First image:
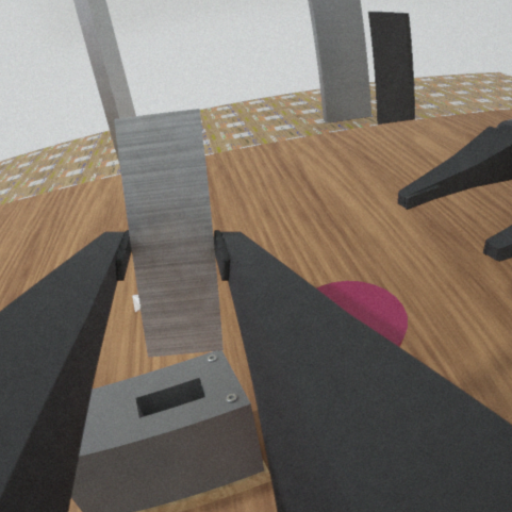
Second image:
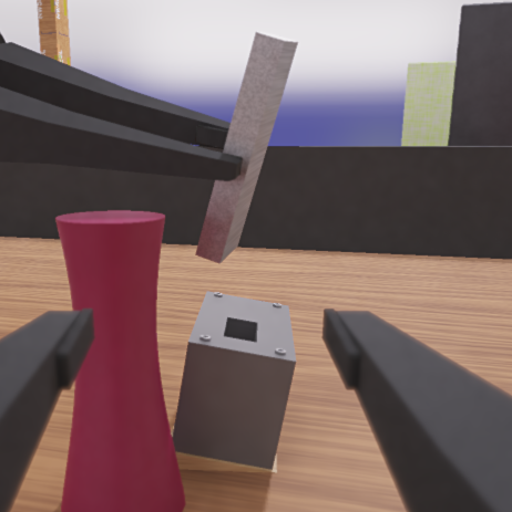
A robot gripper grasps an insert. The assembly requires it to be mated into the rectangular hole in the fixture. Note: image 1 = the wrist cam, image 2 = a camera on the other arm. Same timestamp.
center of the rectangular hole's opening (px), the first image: (170, 397)
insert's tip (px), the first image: (185, 347)
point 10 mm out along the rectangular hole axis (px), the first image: (163, 378)
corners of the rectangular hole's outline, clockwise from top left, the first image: (135, 397), (199, 377), (207, 396), (139, 418)
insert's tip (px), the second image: (217, 250)
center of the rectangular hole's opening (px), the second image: (241, 329)
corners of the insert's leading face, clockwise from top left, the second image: (195, 255), (214, 238), (237, 246), (219, 264)
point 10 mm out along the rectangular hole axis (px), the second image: (246, 304)
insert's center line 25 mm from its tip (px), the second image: (236, 183)
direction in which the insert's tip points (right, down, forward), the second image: [-0.25, 0.86, 0.44]
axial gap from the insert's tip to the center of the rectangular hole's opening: 30.2 mm
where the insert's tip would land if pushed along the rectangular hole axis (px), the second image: (203, 330)
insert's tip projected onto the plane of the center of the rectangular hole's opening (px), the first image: (205, 411)

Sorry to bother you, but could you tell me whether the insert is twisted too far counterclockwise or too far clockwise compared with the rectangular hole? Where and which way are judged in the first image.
Clockwise

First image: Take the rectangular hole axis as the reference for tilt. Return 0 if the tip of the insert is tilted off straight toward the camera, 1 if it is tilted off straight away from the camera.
0

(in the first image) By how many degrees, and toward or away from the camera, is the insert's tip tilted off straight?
6 degrees, toward the camera.

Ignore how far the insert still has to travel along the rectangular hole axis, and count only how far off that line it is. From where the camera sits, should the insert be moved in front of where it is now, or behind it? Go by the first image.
behind

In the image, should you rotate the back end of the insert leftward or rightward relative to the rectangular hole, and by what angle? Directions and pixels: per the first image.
Leftward, 9°

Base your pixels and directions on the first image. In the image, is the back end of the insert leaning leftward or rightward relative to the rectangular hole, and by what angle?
Rightward, 9°

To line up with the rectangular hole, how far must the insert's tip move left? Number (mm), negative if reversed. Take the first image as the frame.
10.6

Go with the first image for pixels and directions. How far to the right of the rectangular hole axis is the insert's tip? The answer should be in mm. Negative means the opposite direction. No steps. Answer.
10.6

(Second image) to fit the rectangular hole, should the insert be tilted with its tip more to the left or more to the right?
right

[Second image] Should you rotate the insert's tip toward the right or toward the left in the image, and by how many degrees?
Toward the right, 6°

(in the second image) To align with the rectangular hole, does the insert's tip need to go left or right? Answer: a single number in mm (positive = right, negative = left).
13.9

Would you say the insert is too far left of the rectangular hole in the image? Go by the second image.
Yes
